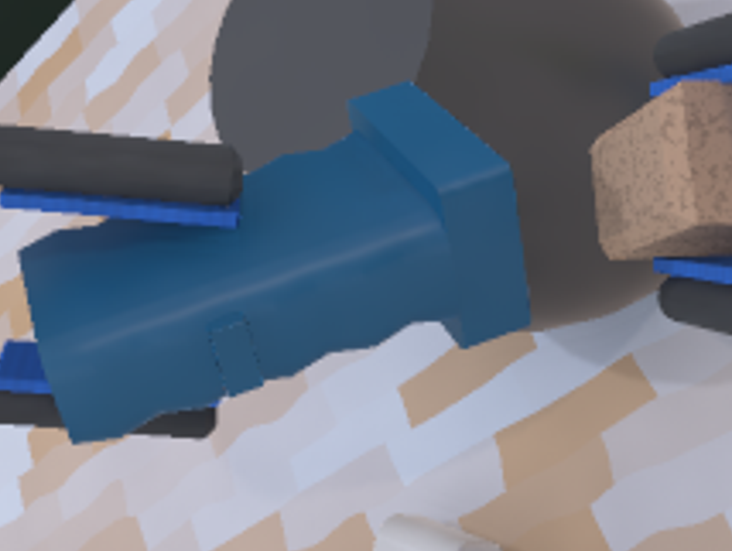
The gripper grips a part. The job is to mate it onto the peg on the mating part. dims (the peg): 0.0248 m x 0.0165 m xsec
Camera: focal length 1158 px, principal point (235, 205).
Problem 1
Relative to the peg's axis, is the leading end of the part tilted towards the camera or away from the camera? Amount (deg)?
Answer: Away, 3 deg

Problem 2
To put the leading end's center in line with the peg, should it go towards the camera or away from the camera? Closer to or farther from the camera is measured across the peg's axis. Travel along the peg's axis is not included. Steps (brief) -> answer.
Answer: Leading end at (467, 196), peg at (626, 177)
Gap along the axis ≈ 14.3 mm
Pushed straight on, it lands at (567, 194)
Its miss has a component of 58.9 px away from the camera
Scale that way ≈ 2.95 px/mm
Offset = 58.9 / 2.95 = 20.0 mm
=> Towards

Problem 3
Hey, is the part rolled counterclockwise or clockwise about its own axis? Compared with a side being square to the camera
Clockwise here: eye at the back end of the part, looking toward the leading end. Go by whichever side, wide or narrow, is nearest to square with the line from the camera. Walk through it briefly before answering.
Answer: Across its leading end, its midline runs from (455, 116) to (478, 271)
Square to the camera, that would run from (436, 111) to (497, 282)
So it's rolled about 32° clockwise
=> Clockwise

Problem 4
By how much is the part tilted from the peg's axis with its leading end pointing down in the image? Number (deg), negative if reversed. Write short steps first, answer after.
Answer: Leading end at (467, 196)
50 mm back along its center line: (123, 315)
If it were straight, that would be at (104, 202)
The difference has a component of 111.3 px down in the image
At about 7.46 px/mm, that's 111.3 / 7.46 = 14.9 mm
Its back end leans asin(14.9 / 50) = 17° that way, so its leading end points up in the image
=> -17

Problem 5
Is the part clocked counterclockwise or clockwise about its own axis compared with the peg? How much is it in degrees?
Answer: Clockwise, 38 deg

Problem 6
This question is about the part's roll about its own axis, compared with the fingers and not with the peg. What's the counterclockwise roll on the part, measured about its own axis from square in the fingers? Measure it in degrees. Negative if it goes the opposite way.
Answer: -5
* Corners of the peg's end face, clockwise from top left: (590, 148), (657, 103), (669, 210), (599, 242)
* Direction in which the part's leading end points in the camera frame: [0.94, -0.32, 0.13]
